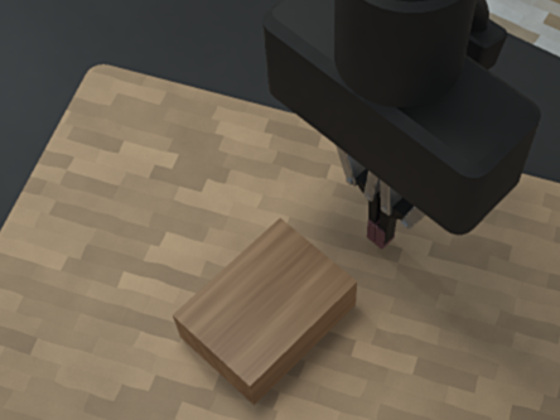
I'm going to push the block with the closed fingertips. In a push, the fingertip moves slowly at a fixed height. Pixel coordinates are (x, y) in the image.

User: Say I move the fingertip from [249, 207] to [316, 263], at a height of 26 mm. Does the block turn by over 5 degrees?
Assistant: Yes
